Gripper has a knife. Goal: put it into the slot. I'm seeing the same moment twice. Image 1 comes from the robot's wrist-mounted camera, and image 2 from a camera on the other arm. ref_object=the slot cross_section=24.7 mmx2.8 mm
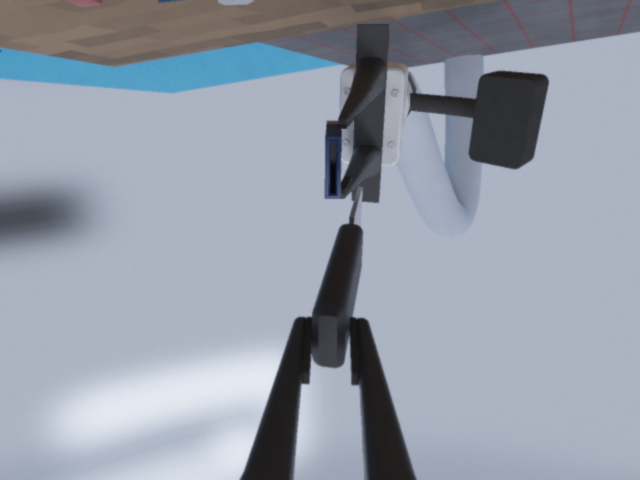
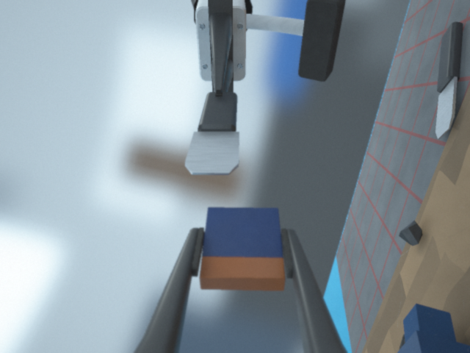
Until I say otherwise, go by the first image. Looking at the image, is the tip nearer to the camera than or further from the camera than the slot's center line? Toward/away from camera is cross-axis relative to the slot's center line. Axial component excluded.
further
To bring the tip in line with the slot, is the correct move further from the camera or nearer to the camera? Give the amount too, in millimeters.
nearer, 14.8 mm
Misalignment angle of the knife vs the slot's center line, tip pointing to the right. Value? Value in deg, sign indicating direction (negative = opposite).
7.7
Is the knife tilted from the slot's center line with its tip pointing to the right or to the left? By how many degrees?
right, 7.7°
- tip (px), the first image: (360, 206)
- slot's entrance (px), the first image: (333, 168)
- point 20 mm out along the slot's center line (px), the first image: (332, 182)
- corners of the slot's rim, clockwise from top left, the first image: (330, 141), (336, 141), (335, 194), (329, 194)
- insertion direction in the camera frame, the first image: [0.03, -0.43, 0.90]
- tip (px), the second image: (210, 173)
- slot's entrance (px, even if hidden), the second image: (242, 213)
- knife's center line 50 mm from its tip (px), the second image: (217, 126)
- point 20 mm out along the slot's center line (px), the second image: (243, 182)
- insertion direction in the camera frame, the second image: [-0.02, 0.63, -0.77]
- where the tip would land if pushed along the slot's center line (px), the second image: (208, 190)
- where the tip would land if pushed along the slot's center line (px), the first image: (359, 198)
